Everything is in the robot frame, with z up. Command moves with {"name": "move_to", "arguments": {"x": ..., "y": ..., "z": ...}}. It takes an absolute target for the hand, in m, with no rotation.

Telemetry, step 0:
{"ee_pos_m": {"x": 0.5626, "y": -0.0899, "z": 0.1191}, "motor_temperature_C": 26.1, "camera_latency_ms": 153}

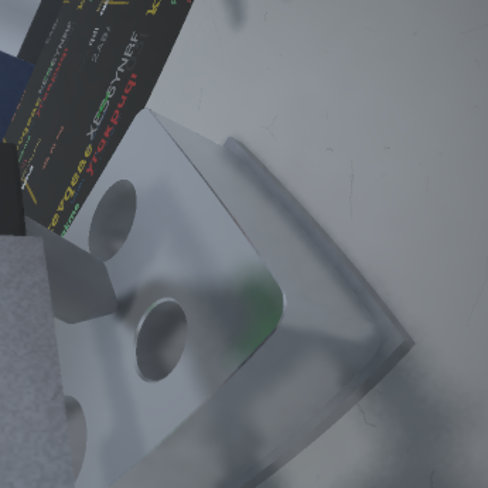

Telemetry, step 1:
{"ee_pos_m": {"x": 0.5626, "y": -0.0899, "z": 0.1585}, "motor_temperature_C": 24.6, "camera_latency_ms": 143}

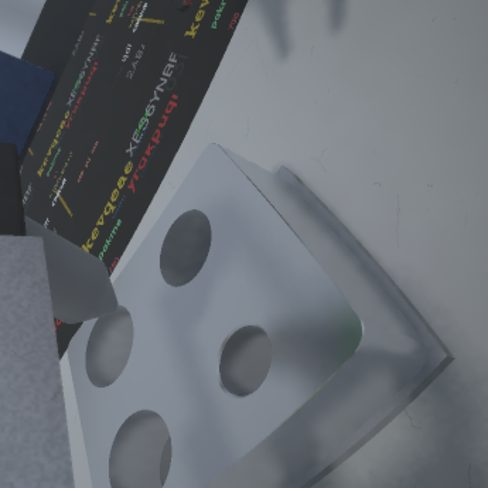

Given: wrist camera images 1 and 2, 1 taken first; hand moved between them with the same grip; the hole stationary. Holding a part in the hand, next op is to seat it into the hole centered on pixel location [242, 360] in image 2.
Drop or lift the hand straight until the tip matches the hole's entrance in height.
{"name": "move_to", "arguments": {"x": 0.5626, "y": -0.0899, "z": 0.1183}}
